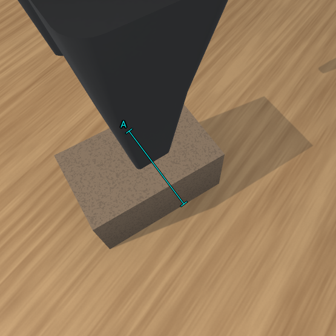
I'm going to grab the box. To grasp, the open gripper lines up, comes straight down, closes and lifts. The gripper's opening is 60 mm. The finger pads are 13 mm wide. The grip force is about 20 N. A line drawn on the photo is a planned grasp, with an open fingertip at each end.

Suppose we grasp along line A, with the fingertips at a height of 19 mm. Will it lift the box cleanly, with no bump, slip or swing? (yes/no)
yes
